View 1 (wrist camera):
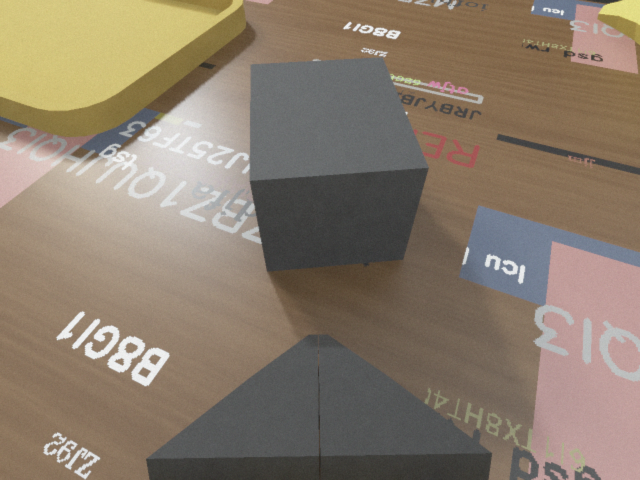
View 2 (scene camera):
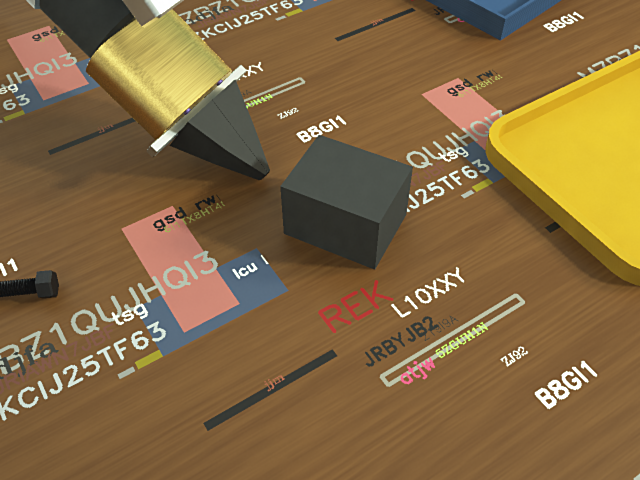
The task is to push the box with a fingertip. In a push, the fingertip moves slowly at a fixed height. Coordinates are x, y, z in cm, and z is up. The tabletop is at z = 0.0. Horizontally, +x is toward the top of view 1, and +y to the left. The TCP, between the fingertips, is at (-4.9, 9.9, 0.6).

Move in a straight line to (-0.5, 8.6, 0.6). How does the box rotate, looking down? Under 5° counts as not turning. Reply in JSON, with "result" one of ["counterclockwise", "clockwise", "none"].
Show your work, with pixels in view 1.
The push goes from (318, 348) to (353, 235).
In view 1, it goes mostly up.
The center of mass is at (326, 161). Projected to the push's height, it's at (325, 193).
The push's line passes right of the center of mass.
Pushing up, right of the center of mass, turns it counterclockwise.
Answer: {"result": "counterclockwise"}

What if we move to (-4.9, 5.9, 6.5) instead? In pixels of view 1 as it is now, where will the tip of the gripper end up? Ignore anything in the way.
(528, 218)

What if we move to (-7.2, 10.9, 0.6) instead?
(278, 428)
